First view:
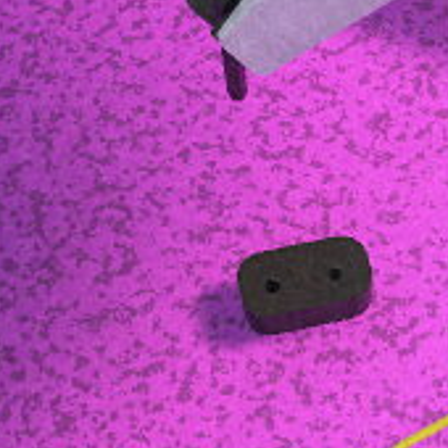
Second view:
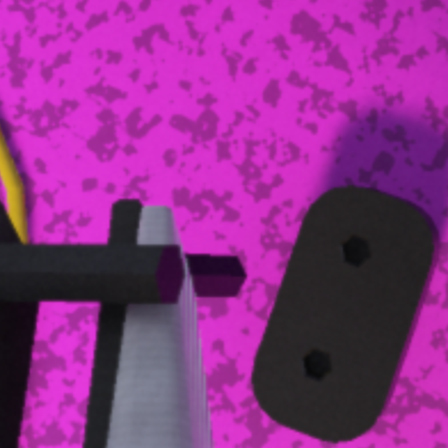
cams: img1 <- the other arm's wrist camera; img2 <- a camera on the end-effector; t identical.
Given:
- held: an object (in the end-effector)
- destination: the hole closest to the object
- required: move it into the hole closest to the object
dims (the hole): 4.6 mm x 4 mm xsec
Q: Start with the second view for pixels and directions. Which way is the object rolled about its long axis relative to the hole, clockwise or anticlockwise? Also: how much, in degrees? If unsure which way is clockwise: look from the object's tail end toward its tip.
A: 19° anticlockwise
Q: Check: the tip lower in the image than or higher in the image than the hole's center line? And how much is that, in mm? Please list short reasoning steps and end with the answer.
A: Tip at (227, 276), hole at (355, 250)
Gap along the axis ≈ 89.2 mm
Pushed straight in, it lands at (356, 245)
Its miss has a component of 4.4 px toward the top of the picture
Scale that way ≈ 6.41 px/mm
Offset = 4.4 / 6.41 = 0.7 mm
Answer: 0.7 mm higher
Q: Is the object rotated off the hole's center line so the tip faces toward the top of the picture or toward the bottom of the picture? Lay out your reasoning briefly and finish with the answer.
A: Tip at (227, 276)
30 mm back along its center line: (59, 273)
If it were straight, that would be at (133, 298)
The difference has a component of 24.0 px toward the top of the picture
At about 13.82 px/mm, that's 24.0 / 13.82 = 1.7 mm
Its tail end leans asin(1.7 / 30) = 3° that way, so its tip points toward the bottom of the picture
Answer: down
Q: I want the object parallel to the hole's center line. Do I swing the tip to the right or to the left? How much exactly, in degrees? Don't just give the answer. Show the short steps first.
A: Tip at (227, 276)
30 mm back along its center line: (59, 273)
If it were straight, that would be at (133, 298)
The difference has a component of 77.1 px to the left
At about 13.2 px/mm, that's 77.1 / 13.2 = 5.8 mm
Its tail end leans asin(5.8 / 30) = 11° that way, so its tip points to the right
Answer: 11° left
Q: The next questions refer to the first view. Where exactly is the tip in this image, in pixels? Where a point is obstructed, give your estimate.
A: (237, 93)
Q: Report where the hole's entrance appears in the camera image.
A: (272, 285)
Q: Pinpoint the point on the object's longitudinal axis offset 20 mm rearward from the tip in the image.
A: (231, 47)
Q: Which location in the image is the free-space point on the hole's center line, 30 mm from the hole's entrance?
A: (263, 233)
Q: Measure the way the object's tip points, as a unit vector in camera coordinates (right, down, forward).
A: [-0.06, 0.23, 0.97]
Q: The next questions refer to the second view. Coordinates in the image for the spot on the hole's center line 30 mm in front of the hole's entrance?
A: (325, 257)
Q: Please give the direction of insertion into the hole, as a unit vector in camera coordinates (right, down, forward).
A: [0.12, 0.12, 0.99]
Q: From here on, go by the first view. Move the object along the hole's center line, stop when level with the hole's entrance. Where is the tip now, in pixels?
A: (270, 286)
